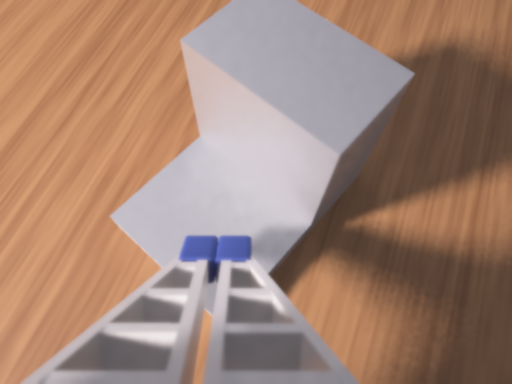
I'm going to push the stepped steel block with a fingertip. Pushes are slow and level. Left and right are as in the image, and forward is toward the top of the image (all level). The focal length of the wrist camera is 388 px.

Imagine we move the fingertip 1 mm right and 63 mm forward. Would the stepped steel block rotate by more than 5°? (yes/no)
yes

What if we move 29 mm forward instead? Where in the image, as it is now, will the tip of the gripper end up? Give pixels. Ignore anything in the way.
(222, 166)
